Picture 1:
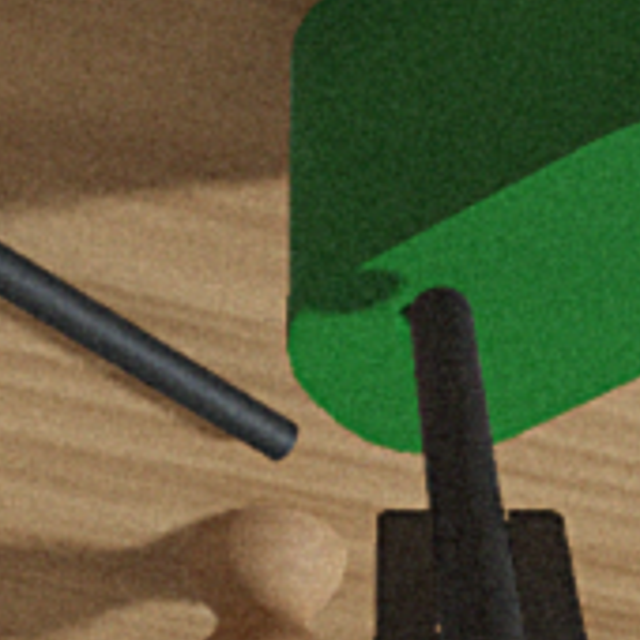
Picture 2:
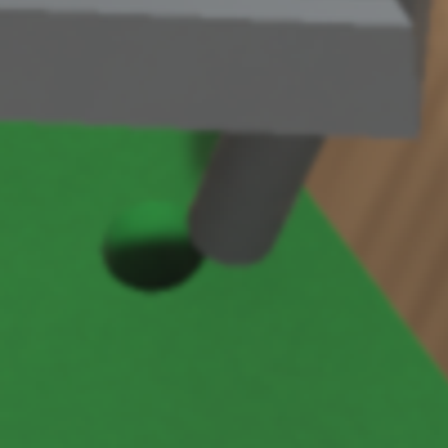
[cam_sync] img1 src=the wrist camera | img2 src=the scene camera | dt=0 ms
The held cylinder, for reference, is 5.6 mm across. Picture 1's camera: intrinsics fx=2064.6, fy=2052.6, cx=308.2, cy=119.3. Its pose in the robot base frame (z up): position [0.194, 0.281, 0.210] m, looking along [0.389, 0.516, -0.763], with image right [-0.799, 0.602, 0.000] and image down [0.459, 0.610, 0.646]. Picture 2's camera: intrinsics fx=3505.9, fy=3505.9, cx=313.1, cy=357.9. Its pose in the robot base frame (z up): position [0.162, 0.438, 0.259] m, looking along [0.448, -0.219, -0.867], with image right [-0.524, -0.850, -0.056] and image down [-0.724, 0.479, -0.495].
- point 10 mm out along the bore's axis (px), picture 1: (435, 405)
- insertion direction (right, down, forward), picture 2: [0.06, 0.50, 0.87]
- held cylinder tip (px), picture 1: (440, 314)
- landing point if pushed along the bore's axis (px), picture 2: (237, 259)
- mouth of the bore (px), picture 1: (430, 323)
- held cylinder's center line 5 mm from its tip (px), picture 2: (251, 183)
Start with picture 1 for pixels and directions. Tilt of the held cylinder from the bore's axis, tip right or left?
left
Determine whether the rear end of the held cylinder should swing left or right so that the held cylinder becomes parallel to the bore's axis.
left
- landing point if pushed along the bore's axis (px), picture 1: (438, 283)
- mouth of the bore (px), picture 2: (154, 246)
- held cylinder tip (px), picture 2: (232, 225)
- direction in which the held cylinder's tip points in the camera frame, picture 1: [0.00, -0.39, 0.92]
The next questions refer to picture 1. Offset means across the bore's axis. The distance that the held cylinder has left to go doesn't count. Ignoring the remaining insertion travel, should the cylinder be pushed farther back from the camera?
Yes.
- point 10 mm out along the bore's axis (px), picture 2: (138, 156)
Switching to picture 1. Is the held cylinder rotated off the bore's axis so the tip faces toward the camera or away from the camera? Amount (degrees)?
17.3° away
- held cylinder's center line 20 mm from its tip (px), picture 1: (455, 433)
